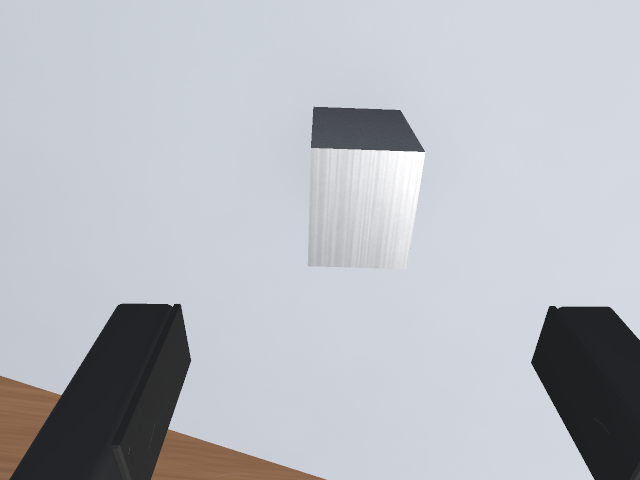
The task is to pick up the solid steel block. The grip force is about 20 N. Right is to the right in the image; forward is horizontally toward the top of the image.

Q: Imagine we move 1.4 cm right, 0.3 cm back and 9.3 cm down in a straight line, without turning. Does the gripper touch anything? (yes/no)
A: yes
